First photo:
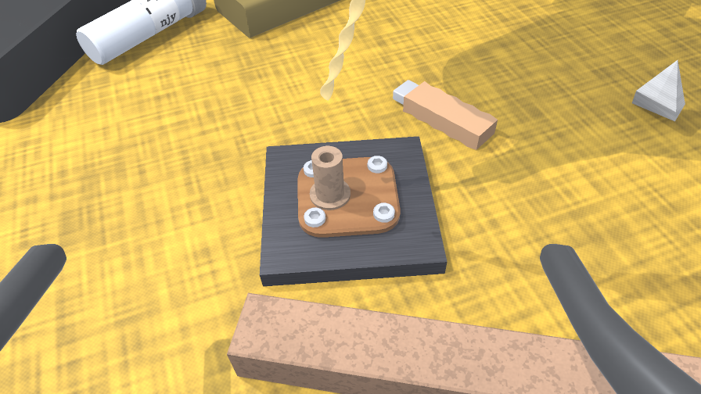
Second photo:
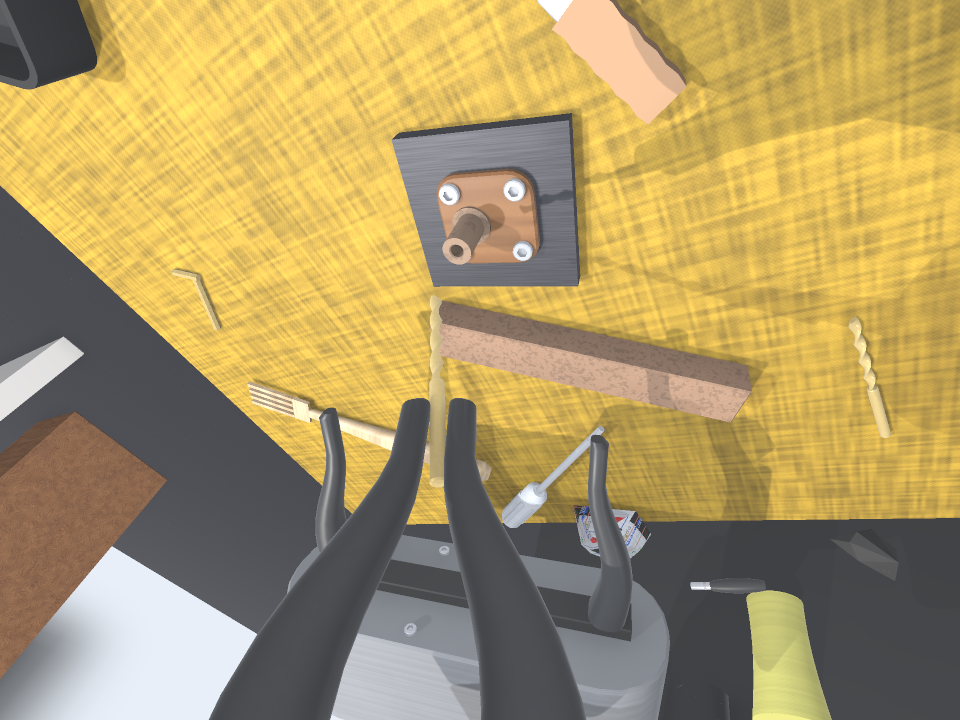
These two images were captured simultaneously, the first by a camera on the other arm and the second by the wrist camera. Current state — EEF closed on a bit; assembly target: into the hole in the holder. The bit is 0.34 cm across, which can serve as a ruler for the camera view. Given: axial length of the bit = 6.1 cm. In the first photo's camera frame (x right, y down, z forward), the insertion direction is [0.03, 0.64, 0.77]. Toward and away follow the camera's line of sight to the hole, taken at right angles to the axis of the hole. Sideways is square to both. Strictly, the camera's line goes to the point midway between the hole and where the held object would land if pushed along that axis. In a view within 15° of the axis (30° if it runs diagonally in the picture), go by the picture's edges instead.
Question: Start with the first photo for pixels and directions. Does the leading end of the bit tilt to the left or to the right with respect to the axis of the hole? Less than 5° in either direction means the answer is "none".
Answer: Left
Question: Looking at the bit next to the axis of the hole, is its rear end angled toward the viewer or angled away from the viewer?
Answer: Toward
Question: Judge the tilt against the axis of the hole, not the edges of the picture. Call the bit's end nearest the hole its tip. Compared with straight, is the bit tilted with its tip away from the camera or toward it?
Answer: It's tilted with its tip away from the camera.
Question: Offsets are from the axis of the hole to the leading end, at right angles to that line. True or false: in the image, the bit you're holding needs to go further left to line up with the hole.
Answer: True
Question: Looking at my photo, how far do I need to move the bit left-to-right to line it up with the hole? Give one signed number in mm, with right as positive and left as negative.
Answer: -1 mm
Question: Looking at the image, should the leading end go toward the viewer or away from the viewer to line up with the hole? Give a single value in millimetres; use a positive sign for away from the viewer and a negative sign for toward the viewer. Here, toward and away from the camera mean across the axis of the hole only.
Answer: 1
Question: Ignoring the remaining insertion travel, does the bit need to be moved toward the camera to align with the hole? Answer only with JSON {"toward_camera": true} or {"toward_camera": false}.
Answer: {"toward_camera": false}
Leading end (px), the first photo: [324, 96]
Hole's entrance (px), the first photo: [326, 156]
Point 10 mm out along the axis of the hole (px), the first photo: [324, 131]
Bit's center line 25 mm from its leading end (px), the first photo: [354, 14]
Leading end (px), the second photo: [435, 298]
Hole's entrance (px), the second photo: [456, 251]
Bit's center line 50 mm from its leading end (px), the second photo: [437, 436]
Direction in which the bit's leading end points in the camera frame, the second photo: [-0.08, -0.67, 0.74]
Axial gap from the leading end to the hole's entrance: 24 mm
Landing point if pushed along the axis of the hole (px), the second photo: [460, 255]
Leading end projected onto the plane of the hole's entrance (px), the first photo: [329, 159]
